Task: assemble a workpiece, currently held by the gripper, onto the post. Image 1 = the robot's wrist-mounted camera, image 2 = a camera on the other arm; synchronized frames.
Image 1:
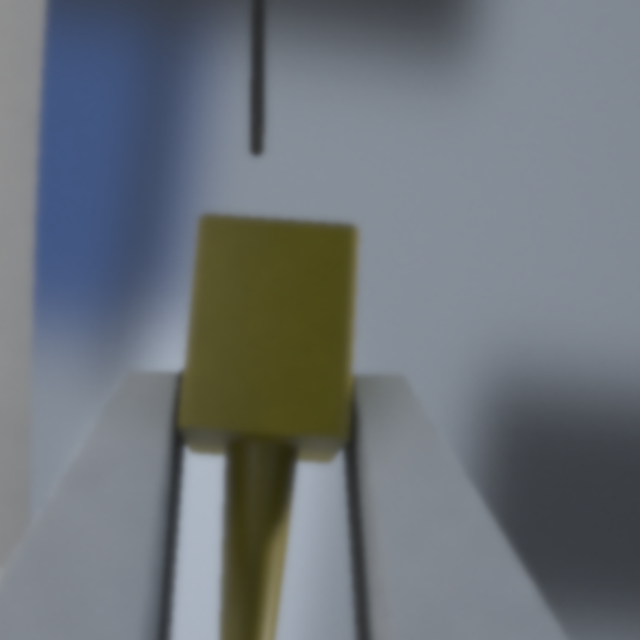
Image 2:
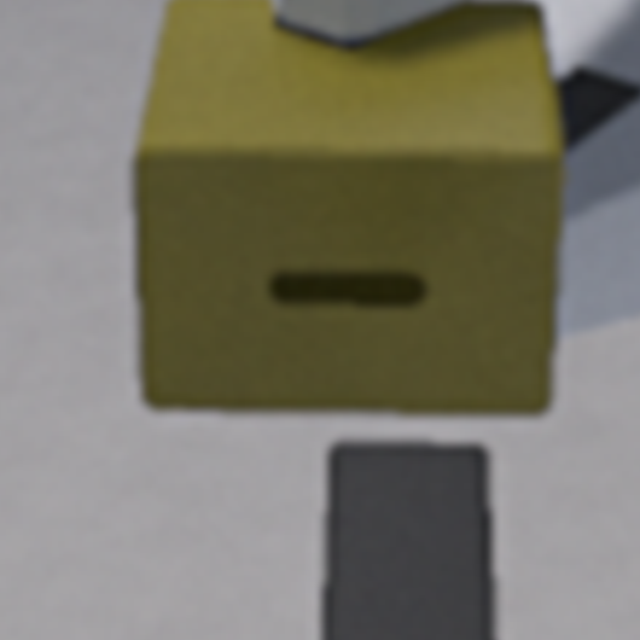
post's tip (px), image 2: [408, 449]
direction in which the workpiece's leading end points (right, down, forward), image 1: [0.08, -0.94, 0.34]
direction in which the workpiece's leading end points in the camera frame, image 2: [-0.02, 0.53, -0.85]

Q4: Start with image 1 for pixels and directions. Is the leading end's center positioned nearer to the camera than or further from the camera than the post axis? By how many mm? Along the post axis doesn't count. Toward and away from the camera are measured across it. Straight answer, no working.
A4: 2.7 mm further

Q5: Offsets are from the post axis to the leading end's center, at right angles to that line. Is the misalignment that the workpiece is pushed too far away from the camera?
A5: Yes
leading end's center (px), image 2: [347, 288]
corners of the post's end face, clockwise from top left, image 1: [249, 128], [265, 128], [264, 158], [248, 157]
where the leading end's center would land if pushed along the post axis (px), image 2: [343, 410]
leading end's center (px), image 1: [276, 252]
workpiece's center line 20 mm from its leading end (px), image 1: [259, 478]
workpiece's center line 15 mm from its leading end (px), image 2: [353, 139]
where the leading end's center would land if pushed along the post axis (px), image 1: [276, 155]
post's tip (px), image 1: [256, 143]

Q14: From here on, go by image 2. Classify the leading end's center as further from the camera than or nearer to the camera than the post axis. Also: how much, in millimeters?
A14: 1.8 mm nearer
